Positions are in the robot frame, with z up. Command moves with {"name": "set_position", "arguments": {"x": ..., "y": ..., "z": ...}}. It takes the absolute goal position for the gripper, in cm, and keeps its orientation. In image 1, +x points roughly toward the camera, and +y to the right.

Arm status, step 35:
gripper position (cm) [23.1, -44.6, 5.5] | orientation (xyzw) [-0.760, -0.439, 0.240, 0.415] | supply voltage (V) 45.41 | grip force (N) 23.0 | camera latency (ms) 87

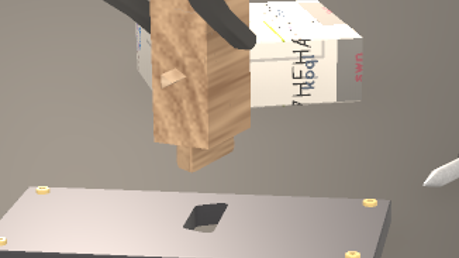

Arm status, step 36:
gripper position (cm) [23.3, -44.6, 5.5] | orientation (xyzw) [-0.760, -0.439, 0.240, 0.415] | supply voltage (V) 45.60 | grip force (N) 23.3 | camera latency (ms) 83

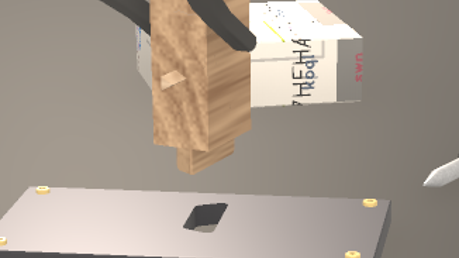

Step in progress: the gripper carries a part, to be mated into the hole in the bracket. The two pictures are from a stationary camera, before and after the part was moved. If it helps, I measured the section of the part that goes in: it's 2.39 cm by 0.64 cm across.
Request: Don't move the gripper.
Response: {"name": "set_position", "arguments": {"x": 23.3, "y": -44.6, "z": 5.5}}
